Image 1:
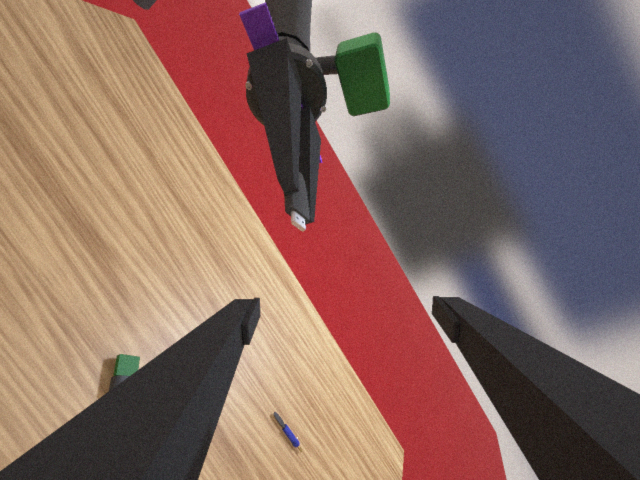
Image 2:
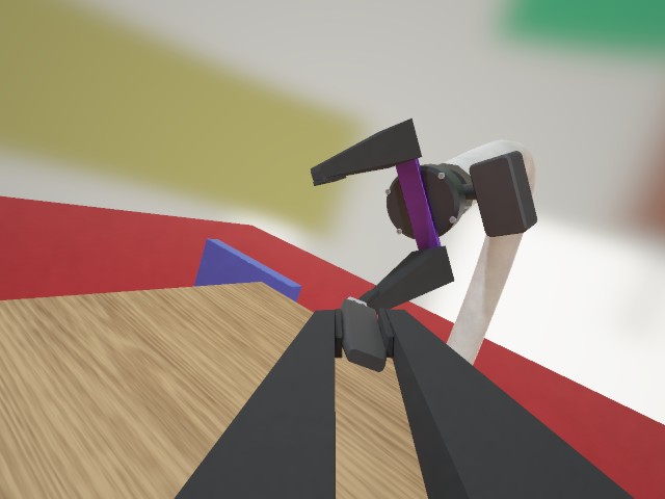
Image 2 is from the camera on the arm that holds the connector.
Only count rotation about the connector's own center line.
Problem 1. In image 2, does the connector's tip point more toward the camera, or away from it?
Away
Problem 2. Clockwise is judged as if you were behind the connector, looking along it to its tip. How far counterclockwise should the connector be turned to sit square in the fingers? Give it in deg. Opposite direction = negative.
23
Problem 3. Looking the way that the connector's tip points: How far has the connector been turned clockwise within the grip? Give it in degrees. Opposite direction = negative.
23
